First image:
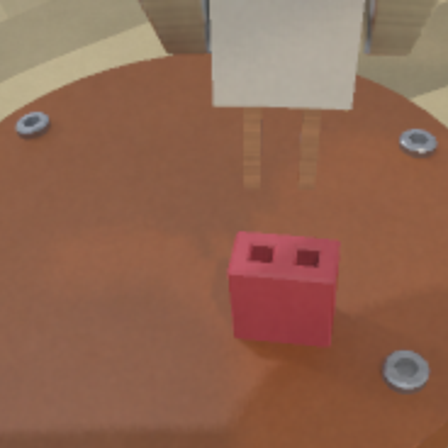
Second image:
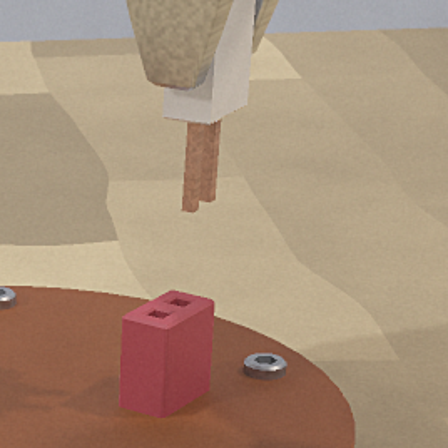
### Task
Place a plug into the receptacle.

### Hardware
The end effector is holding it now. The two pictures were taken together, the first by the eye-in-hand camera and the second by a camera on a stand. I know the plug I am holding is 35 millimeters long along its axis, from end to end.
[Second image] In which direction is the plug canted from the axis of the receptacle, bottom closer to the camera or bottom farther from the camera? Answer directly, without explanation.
closer

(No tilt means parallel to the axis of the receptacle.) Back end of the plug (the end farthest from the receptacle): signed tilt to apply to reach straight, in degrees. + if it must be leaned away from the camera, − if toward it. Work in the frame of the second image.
-1.6°

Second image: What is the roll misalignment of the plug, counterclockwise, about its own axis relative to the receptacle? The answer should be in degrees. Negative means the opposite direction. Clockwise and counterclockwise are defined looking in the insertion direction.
6.7

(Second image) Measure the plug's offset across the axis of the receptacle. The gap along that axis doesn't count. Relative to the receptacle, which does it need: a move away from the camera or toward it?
away

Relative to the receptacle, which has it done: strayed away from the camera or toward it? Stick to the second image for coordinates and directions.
toward

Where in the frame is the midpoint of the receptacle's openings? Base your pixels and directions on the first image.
(284, 254)

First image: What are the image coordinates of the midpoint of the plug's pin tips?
(279, 183)

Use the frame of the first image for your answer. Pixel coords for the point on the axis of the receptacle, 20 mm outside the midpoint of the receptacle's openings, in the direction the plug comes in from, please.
(284, 112)

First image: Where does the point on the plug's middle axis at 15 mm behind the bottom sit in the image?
(284, 54)

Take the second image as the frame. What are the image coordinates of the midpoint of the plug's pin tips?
(198, 205)

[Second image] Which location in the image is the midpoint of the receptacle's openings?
(169, 306)

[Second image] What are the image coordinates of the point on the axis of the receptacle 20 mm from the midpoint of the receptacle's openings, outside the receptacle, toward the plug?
(177, 151)

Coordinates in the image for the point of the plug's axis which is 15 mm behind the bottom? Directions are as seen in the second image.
(207, 82)

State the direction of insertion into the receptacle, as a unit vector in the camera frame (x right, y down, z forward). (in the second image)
[0.01, 0.88, 0.47]

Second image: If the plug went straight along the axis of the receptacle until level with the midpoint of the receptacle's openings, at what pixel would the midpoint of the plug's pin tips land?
(192, 312)

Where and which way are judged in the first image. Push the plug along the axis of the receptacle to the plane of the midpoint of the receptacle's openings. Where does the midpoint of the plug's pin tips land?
(280, 276)

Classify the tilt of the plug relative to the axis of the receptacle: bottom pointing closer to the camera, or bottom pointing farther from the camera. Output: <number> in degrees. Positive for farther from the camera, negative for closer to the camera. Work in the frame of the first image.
0.1
